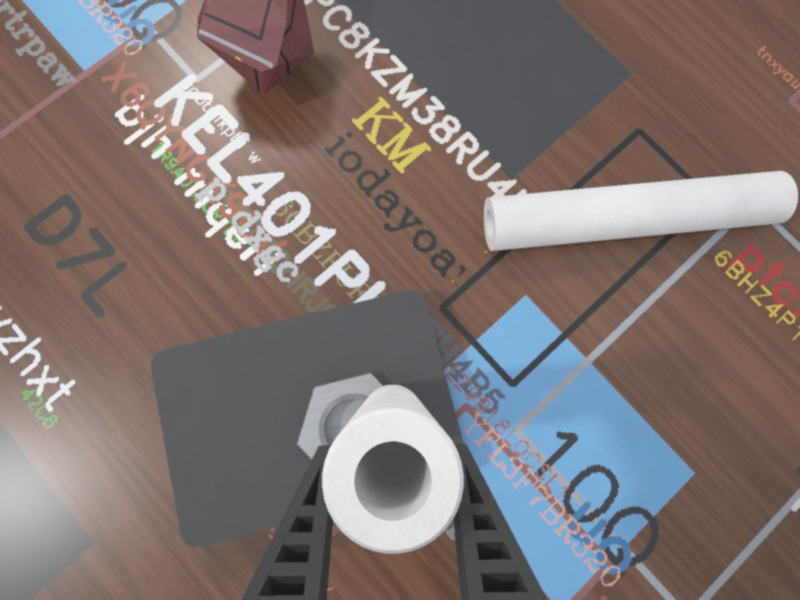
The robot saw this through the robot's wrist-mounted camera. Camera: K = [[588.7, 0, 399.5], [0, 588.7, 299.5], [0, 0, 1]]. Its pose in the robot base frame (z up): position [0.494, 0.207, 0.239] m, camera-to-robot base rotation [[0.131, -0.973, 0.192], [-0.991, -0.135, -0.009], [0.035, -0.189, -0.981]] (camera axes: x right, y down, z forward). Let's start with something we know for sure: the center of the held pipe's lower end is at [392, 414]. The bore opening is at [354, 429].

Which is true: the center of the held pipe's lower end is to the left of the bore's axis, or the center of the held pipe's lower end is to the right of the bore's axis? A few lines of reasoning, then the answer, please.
Tip at [392, 414], bore at [354, 429]
Gap along the axis ≈ 1.1 mm
Pushed straight in, it lands at [392, 414]
Its miss has a component of 38.4 px to the right
Scale that way ≈ 2.51 px/mm
Offset = 38.4 / 2.51 = 15.3 mm
=> right
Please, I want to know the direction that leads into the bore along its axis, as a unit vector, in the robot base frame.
[0.00, 0.00, -1.00]
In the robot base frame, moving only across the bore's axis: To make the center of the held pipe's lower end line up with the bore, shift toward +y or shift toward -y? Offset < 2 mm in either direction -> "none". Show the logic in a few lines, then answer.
Move to the right ≈ -15.3 mm, along [0.13, -0.99, 0.00]
Move toward the bottom of the picture ≈ 5.5 mm, along [-0.99, -0.13, 0.00]
y: -15.3 × -0.99 + 5.5 × -0.13 = 14.4 mm
=> +y
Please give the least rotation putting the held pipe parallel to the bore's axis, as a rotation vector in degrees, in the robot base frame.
[1, 5, 0]
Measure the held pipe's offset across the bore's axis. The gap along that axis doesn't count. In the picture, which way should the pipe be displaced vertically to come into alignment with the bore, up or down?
Down
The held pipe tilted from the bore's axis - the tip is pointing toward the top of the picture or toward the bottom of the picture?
up
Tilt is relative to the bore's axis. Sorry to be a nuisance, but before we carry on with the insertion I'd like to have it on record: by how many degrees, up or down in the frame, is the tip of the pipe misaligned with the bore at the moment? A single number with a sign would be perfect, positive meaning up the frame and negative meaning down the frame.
+4°
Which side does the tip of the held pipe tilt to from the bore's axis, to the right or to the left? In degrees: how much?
1° right
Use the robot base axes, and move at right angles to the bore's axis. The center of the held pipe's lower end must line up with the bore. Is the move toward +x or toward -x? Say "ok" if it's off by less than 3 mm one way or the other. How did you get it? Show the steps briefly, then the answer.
Move to the right ≈ -15.3 mm, along [0.13, -0.99, 0.00]
Move toward the bottom of the picture ≈ 5.5 mm, along [-0.99, -0.13, 0.00]
x: -15.3 × 0.13 + 5.5 × -0.99 = -7.4 mm
=> -x
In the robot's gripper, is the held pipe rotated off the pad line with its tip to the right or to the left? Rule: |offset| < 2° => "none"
none
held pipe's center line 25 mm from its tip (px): [392, 420]
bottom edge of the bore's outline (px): [353, 460]
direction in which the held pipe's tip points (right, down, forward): [-0.01, 0.11, 0.99]
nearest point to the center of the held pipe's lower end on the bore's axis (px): [353, 429]
